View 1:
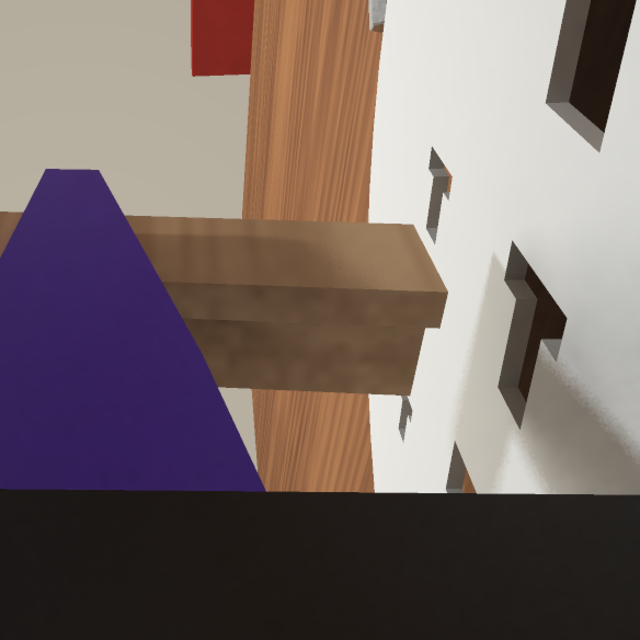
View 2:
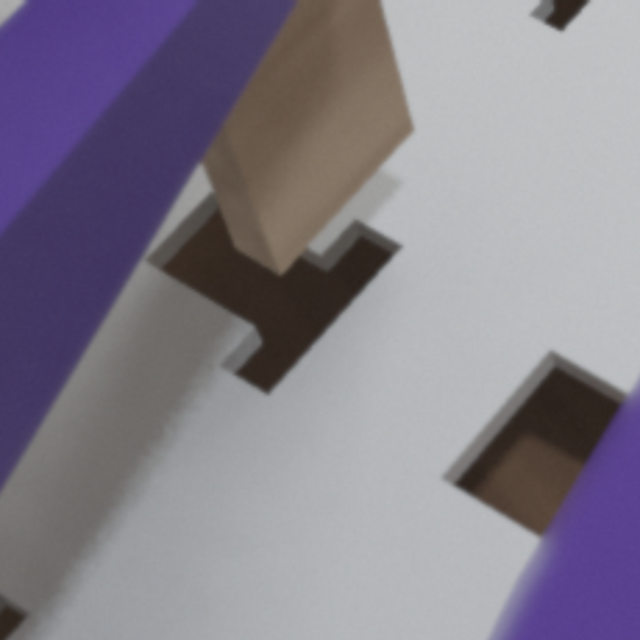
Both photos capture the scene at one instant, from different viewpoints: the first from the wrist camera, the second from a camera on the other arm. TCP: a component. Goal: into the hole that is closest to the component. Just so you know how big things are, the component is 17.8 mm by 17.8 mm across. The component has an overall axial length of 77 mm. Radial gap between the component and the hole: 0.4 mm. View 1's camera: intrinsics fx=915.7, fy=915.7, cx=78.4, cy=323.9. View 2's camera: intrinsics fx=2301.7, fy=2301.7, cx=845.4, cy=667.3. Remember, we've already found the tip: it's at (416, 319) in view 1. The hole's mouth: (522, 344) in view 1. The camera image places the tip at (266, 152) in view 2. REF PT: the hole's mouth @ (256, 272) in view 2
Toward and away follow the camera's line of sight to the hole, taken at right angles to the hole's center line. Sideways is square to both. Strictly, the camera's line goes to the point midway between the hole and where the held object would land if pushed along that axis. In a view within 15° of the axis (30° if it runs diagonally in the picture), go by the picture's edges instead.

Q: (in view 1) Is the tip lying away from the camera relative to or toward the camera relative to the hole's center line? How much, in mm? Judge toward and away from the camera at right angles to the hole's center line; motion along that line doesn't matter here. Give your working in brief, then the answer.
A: View 1: tip at (416, 319), hole at (522, 344)
View 2: tip at (266, 152), hole at (256, 272)
Let g be the gap along the axis, d the offset away from view 1's camera, and s the offset downward in view 1
s ≈ -3.3 mm
In view 1 it looks 12.0 mm out along the axis: 0.94 g + 0.33 d = 12.0
In view 2 it looks 4.9 mm across the axis (right is positive): 0.47 d - 0.88 s = 4.9
Solving: g = 11.3 mm, d = 4.2 mm
Answer: 4.2 mm away

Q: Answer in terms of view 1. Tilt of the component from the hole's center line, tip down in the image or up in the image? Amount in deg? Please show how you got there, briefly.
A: Tip at (416, 319)
20 mm back along its center line: (254, 312)
If it were straight, that would be at (254, 320)
The difference has a component of 7.5 px up in the image
At about 7.83 px/mm, that's 7.5 / 7.83 = 1.0 mm
Its back end leans asin(1.0 / 20) = 3° that way, so its tip points down in the image
Answer: 3 degrees down

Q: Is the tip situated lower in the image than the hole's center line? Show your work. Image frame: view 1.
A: Tip at (416, 319), hole at (522, 344)
Gap along the axis ≈ 11.2 mm
Pushed straight in, it lands at (509, 318)
Its miss has a component of 26.7 px up in the image
Scale that way ≈ 8.21 px/mm
Offset = 26.7 / 8.21 = 3.3 mm
Answer: No

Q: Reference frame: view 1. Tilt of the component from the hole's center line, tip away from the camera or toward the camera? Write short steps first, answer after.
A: If it were straight, the component would be seen about 76° from end-on
It's seen about 74° from end-on
Its back end leans 76 - 74 = 2° toward the camera, so its tip points away from the camera
Answer: Away

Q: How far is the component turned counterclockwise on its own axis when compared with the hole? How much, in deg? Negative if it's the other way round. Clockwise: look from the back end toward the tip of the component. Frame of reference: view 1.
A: 0
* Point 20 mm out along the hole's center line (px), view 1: (350, 345)
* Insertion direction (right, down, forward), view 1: [0.99, -0.01, -0.11]
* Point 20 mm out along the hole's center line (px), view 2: (190, 126)
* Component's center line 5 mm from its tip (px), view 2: (253, 115)
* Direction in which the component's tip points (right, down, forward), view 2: [-0.01, 0.41, 0.91]
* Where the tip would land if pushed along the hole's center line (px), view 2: (299, 232)
